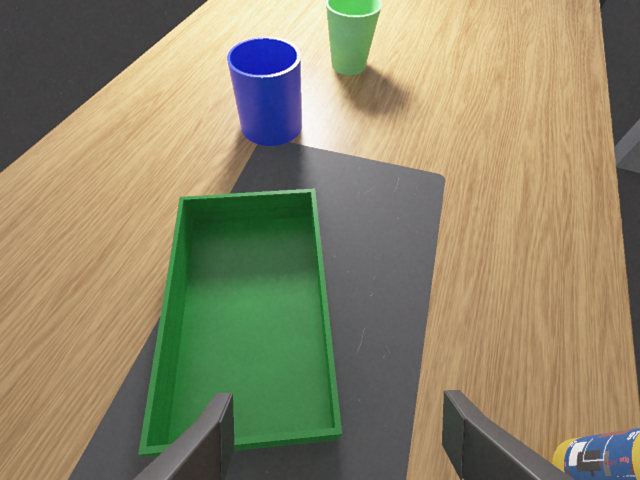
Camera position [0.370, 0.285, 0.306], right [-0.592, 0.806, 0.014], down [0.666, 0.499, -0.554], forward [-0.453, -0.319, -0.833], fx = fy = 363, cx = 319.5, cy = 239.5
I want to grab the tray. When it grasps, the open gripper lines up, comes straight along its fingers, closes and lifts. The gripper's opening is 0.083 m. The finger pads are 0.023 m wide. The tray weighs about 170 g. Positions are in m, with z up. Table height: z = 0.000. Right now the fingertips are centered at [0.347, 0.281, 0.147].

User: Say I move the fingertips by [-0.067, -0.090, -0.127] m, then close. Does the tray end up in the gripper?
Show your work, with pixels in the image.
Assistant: Open fingertips: [239, 301] and [336, 300]
Their height above the table: 0.020 m
Way in: clear.
The fingers overlap it by 0.039 m from their tips.
Width at the pads: 0.003 m
Once gripped, the pads press on it head-on.
Weight: about 170 g
Center of mass: [250, 307]
The pads can hold that.
Answer: Yes.

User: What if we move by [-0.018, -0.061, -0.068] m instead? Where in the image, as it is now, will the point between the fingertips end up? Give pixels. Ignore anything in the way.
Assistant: [269, 345]

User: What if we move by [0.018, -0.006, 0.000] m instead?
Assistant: [299, 450]

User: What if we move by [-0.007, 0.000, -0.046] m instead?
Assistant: [341, 420]

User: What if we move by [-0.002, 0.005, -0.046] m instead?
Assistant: [344, 435]
